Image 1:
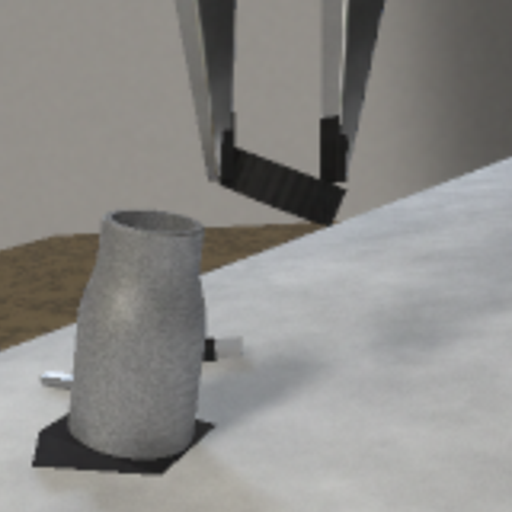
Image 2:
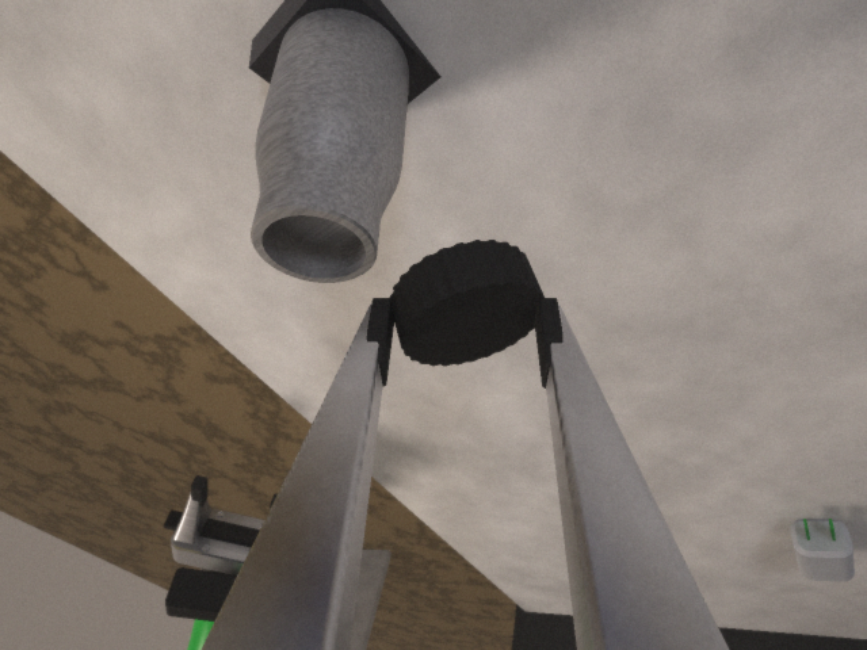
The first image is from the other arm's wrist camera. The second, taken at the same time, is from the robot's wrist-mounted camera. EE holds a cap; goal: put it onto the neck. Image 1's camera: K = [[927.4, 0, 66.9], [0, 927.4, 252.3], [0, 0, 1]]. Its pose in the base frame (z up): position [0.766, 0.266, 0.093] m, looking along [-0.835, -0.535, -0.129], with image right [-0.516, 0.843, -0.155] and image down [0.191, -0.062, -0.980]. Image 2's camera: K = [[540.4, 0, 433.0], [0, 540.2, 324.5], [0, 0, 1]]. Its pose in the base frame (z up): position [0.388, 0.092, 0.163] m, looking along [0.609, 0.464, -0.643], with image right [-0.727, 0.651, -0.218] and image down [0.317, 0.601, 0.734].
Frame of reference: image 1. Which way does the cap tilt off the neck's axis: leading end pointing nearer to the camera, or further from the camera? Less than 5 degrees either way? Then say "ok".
nearer
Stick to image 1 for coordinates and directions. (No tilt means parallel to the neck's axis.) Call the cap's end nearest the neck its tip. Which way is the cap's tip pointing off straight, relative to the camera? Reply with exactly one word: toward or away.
toward
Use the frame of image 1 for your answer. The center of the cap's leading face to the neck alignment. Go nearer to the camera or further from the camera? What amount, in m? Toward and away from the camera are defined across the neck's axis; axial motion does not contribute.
nearer, 0.0122 m
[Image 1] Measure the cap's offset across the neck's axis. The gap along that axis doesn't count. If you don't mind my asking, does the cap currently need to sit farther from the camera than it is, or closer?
closer
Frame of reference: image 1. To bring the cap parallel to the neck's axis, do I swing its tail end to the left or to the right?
left
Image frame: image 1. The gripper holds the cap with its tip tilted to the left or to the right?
The tip is tilted to the left.
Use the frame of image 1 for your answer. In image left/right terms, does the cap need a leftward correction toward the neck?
Yes
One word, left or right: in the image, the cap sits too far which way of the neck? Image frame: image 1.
right
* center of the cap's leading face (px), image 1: [273, 205]
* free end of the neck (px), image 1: [153, 220]
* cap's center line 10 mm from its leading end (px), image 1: [285, 177]
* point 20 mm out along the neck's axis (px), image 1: [160, 160]
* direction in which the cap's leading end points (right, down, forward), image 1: [-0.35, 0.92, 0.17]
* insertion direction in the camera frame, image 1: [-0.08, 0.96, 0.27]
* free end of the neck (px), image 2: [314, 249]
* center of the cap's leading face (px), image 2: [460, 288]
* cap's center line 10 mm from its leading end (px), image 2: [470, 318]
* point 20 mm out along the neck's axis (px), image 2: [303, 312]
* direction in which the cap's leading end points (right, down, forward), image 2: [-0.26, -0.83, 0.49]
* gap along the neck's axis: 0.0075 m
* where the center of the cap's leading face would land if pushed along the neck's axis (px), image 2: [460, 265]
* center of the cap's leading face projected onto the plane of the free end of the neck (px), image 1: [270, 226]
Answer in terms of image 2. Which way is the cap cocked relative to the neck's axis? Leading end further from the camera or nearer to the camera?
further
